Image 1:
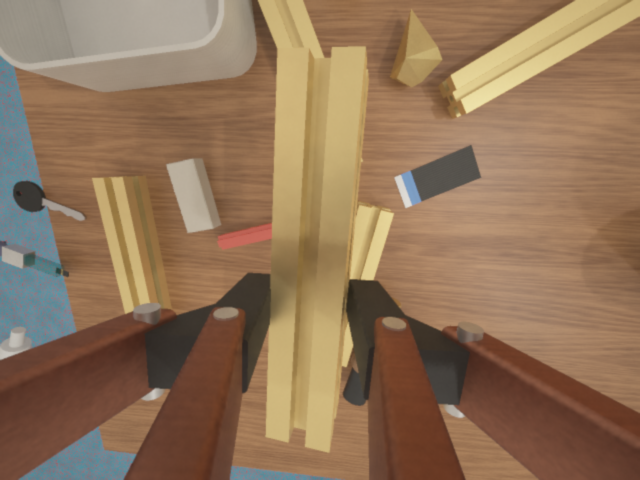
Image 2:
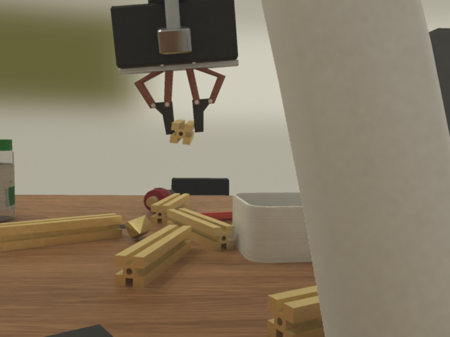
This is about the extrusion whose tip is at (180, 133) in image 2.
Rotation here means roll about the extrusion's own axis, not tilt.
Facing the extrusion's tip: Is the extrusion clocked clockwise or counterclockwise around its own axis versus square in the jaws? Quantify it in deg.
12° clockwise

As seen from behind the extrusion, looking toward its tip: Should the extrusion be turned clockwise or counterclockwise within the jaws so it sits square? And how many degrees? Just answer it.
12° clockwise

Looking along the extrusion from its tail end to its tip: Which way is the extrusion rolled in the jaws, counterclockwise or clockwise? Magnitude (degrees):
12° counterclockwise

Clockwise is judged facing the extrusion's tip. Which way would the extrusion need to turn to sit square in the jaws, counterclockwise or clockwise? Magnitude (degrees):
12° counterclockwise
